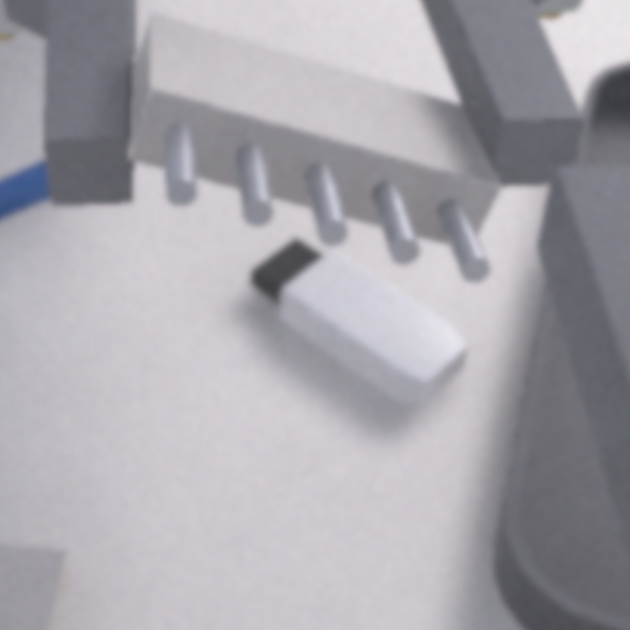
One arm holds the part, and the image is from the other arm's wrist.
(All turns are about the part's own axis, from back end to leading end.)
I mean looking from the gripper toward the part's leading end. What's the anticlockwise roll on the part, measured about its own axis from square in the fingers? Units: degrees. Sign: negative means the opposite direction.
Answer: +20

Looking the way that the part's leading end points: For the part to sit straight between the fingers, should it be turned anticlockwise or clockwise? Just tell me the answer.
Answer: Clockwise
